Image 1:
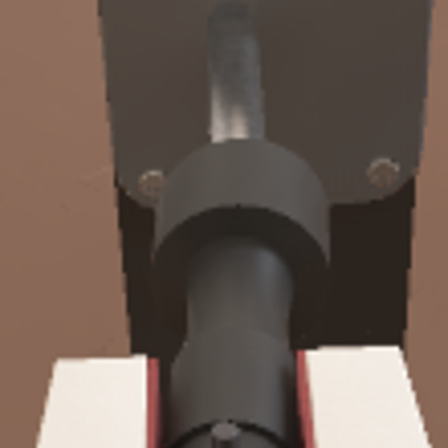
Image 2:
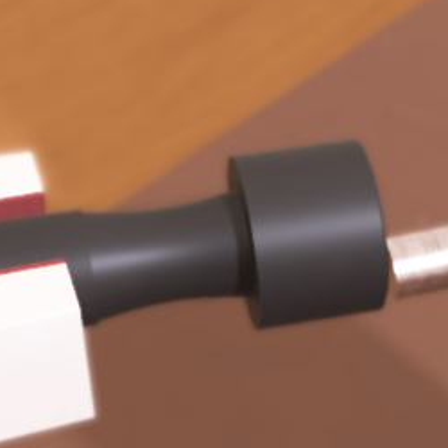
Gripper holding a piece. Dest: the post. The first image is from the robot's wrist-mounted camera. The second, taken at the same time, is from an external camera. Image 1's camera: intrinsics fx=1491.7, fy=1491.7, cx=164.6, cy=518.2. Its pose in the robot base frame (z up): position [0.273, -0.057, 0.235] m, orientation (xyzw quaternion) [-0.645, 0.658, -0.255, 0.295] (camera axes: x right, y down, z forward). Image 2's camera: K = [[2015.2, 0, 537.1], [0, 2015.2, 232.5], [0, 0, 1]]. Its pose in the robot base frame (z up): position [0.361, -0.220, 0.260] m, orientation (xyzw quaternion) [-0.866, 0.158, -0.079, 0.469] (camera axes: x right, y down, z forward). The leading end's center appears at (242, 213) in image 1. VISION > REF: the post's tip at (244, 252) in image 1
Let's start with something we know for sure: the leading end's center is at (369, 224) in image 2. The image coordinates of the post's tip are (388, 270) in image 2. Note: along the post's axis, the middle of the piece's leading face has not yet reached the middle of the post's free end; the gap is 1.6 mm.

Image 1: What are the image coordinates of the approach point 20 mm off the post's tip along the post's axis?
(251, 373)

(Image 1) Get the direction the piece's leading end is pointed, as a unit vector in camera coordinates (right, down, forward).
[0.06, -0.68, 0.73]

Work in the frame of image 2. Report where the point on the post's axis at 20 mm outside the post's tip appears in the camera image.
(190, 312)

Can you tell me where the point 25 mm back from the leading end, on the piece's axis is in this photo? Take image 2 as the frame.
(111, 263)

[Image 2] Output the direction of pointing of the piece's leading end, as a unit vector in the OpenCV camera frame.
[0.96, -0.15, 0.25]

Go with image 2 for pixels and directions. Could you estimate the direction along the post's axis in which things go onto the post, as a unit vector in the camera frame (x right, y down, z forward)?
[0.94, -0.20, 0.29]

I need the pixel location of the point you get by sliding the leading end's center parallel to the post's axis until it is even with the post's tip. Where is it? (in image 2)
(384, 221)

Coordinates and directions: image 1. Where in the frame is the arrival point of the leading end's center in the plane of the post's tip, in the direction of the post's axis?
(242, 204)

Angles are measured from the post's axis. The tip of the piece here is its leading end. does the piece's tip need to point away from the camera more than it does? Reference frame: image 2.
yes

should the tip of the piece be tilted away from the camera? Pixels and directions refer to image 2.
yes

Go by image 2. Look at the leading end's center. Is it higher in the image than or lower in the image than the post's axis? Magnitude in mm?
Higher, 4.8 mm

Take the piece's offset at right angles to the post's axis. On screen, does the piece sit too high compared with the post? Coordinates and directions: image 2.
Yes

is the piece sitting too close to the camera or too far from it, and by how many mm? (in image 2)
too close to the camera, 3.1 mm

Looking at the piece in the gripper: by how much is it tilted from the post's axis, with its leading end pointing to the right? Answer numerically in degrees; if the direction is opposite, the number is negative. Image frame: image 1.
3

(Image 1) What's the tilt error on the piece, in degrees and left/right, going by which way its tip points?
3° right
